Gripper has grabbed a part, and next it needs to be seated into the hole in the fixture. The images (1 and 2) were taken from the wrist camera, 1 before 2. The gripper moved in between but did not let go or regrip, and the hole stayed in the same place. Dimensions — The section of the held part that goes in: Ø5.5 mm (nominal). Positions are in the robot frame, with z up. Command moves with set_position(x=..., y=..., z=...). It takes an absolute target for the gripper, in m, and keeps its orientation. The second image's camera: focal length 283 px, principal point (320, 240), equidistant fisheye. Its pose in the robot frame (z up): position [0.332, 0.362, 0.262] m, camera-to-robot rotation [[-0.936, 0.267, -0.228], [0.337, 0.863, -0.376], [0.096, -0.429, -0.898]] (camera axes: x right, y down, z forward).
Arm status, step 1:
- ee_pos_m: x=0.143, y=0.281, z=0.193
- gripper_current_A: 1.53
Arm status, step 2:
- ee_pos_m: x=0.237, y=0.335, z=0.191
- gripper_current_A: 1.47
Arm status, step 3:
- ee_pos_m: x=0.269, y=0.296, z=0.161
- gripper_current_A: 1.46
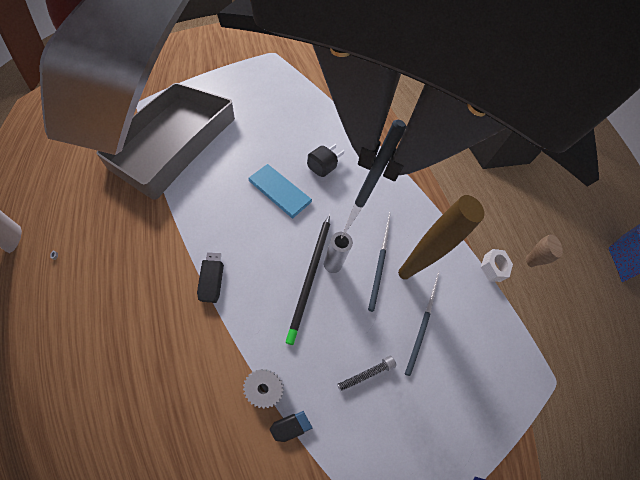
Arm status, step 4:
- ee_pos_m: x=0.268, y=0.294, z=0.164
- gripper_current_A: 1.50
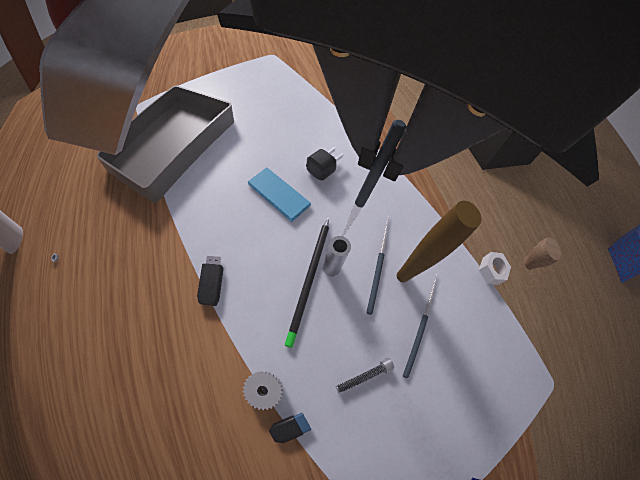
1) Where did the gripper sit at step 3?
x=0.269, y=0.296, z=0.161

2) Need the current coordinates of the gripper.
x=0.268, y=0.294, z=0.164

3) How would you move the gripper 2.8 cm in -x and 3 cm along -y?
set_position(x=0.240, y=0.264, z=0.164)
